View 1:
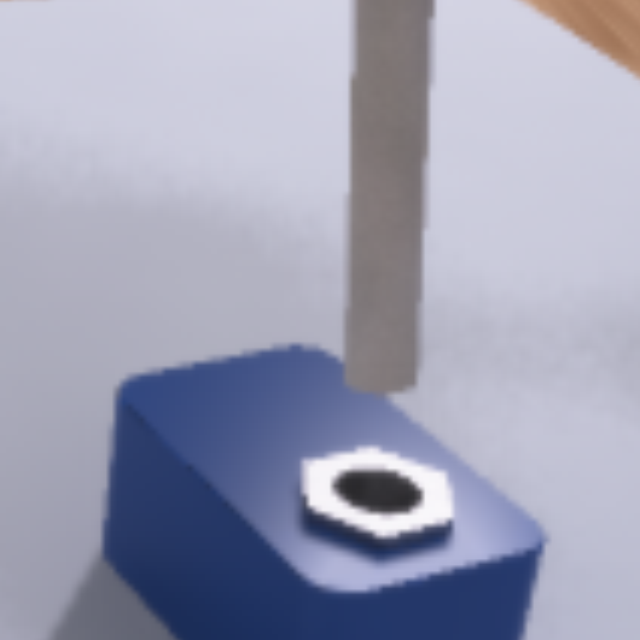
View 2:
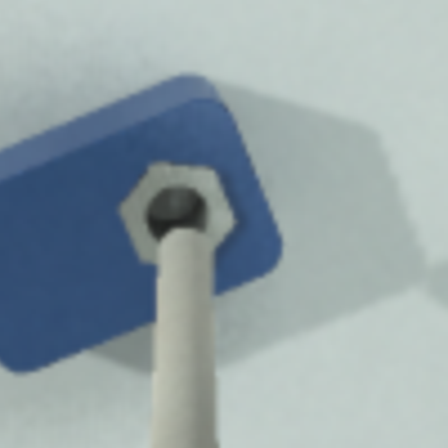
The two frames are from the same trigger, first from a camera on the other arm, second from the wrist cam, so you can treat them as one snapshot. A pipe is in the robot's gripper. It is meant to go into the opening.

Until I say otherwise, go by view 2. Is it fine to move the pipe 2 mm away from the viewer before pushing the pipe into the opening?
Not yet. That move goes the wrong way. Swing the pipe's back end 6.8° to the right and 3.6° toward the viewer, pivoting on its tip. Shift the pipe 2 mm toward the viewer. Then guide it straight in.
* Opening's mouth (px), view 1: x=377, y=490
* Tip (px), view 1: x=380, y=379
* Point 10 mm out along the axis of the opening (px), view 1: x=389, y=422
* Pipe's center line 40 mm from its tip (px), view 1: x=391, y=61
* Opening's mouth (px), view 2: x=177, y=216
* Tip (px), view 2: x=185, y=252
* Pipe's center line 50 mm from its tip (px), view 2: x=184, y=383
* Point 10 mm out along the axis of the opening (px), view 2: x=182, y=230
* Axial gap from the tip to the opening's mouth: 16 mm
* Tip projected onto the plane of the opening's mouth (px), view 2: x=177, y=227
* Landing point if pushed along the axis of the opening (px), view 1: x=361, y=490
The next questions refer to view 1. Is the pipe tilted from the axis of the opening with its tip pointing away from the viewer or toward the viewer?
Toward
